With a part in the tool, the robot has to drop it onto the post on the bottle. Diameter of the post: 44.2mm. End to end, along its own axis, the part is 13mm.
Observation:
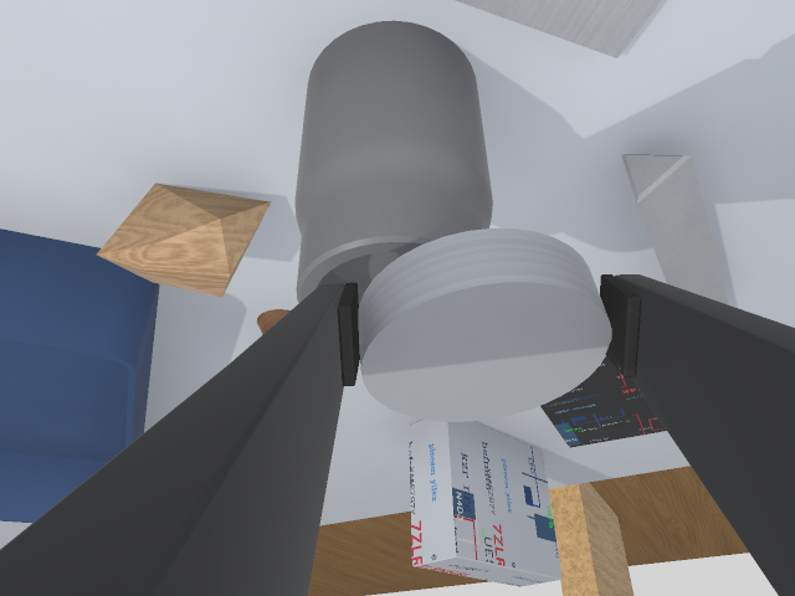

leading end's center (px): [475, 310]
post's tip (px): [395, 301]
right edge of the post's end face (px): [490, 296]
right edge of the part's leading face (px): [590, 296]
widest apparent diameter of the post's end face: 189 px
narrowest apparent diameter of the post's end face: 106 px
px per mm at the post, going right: 4.4
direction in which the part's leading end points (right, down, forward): [-0.10, -0.77, 0.63]
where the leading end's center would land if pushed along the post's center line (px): [472, 287]
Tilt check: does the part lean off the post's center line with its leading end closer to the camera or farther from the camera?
farther
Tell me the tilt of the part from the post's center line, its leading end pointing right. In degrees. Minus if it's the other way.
-5
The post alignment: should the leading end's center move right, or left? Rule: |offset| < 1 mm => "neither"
left
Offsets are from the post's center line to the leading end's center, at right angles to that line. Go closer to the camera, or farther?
Farther.
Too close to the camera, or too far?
Too close.
